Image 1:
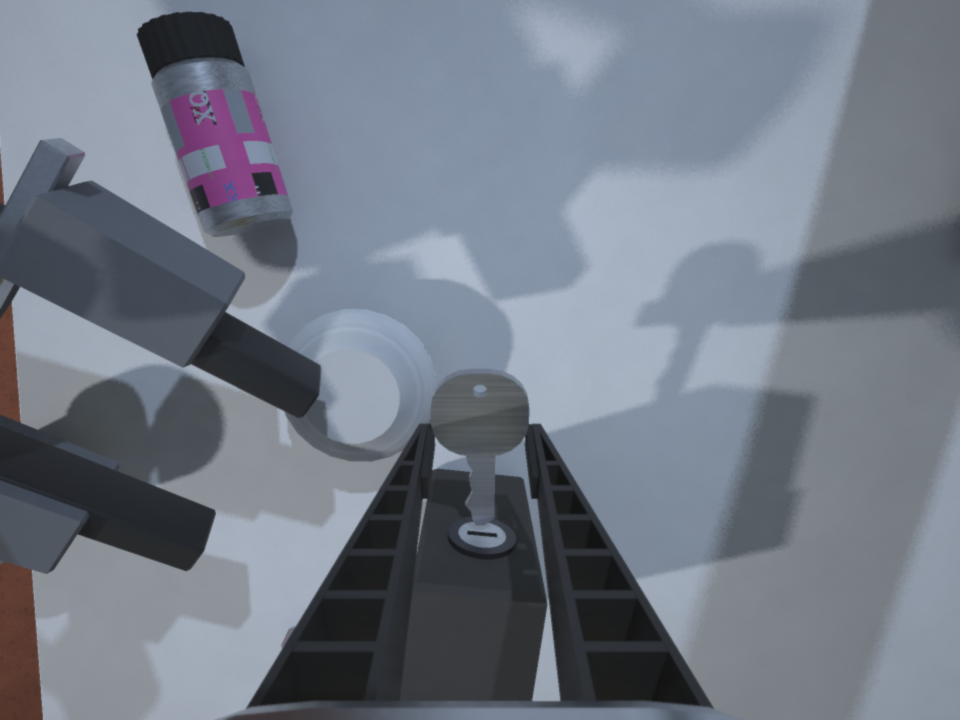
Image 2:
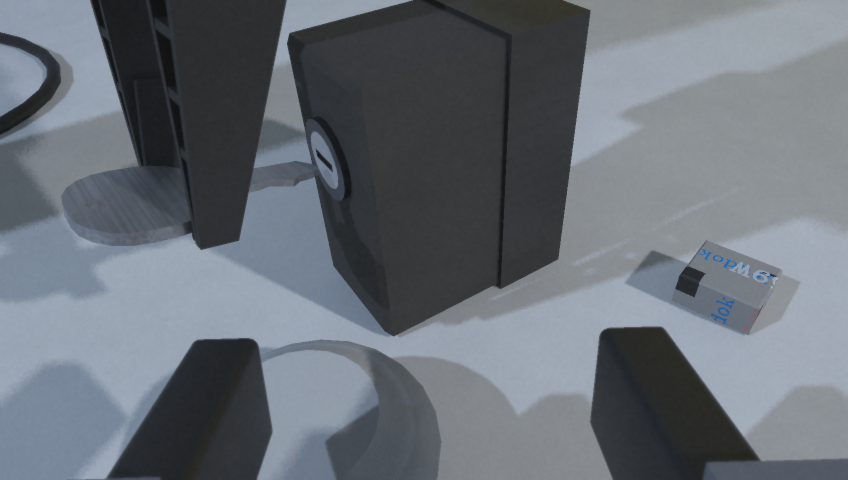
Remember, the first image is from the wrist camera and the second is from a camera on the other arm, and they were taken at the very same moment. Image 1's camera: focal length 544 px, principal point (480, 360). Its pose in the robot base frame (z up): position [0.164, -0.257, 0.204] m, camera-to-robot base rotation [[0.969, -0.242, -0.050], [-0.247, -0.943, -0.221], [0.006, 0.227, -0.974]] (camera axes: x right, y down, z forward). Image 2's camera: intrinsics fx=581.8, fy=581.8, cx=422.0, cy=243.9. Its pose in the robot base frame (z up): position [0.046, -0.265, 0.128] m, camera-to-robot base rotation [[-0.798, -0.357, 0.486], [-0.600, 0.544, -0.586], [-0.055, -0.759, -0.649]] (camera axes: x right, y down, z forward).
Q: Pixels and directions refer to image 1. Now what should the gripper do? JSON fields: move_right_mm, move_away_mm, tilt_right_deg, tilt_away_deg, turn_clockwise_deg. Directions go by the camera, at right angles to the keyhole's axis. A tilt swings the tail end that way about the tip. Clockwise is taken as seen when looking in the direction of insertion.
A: {"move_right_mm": 1.1, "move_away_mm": -0.8, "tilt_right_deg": 5, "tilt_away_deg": 15, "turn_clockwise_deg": 0}
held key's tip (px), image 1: (480, 523)
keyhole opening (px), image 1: (482, 534)
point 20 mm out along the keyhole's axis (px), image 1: (489, 474)
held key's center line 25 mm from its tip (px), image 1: (480, 458)
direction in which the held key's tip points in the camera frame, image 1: [0.00, 0.89, 0.46]
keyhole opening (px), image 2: (324, 160)
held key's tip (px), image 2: (315, 169)
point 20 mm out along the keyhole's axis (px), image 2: (247, 188)
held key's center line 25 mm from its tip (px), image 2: (215, 188)
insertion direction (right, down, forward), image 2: [0.84, -0.38, 0.38]
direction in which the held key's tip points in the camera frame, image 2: [0.77, -0.24, 0.59]
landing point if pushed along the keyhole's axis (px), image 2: (326, 165)
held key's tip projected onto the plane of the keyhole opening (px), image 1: (478, 532)
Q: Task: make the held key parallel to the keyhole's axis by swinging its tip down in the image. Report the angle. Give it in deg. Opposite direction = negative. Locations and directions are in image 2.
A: -8
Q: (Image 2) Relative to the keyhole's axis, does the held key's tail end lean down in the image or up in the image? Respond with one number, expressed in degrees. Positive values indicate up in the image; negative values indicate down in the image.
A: 8
